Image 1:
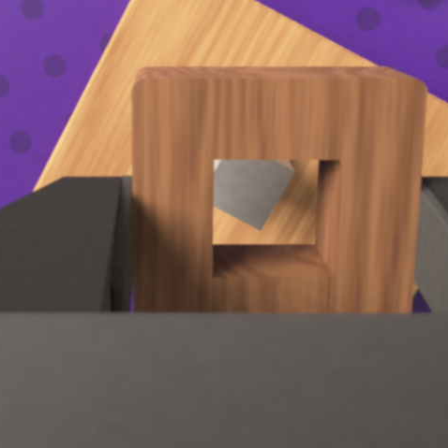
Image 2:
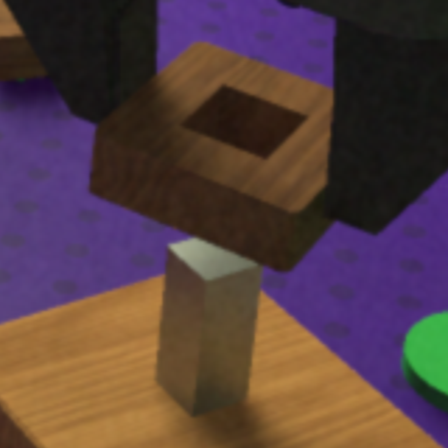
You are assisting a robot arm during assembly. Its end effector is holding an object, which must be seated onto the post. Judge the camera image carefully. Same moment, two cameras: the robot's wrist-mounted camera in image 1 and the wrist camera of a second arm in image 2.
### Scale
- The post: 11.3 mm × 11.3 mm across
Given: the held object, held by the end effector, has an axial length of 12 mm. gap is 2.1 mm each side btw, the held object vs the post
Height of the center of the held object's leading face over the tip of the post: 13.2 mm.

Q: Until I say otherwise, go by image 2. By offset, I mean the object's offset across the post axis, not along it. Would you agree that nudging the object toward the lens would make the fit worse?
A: No
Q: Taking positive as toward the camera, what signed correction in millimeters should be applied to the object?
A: +2 mm
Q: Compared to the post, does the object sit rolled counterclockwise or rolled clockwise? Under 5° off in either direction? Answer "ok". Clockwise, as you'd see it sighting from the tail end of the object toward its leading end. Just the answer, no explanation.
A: counterclockwise
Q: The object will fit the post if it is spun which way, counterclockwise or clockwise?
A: clockwise
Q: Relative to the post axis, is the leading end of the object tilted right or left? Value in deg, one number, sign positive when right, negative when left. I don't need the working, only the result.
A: -2
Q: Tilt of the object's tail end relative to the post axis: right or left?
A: right
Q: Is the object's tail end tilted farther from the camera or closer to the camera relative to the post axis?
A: closer
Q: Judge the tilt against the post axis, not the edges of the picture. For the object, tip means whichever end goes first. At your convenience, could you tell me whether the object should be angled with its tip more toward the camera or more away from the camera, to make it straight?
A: Toward
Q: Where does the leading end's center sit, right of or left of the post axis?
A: right
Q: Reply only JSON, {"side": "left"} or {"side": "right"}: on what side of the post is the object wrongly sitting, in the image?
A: {"side": "right"}
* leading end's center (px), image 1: [262, 191]
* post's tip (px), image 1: [246, 185]
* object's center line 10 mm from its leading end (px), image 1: [273, 215]
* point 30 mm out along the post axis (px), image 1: [265, 249]
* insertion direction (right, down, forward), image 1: [0.05, -0.15, 0.99]
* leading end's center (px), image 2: [235, 181]
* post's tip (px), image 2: [215, 254]
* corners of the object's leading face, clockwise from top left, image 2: [83, 192], [190, 96], [382, 170], [287, 277]
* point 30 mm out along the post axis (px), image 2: [232, 93]
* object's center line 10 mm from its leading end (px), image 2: [243, 129]
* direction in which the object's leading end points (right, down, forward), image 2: [-0.09, 0.88, 0.47]
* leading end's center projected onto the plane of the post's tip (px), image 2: [228, 250]
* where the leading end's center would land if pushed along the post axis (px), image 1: [254, 170]
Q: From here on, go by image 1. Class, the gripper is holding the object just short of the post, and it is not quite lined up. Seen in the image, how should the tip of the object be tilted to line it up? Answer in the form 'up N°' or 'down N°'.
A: down 2°
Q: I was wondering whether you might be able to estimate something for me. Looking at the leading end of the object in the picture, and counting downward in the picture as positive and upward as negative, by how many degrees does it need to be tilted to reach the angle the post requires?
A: +2°
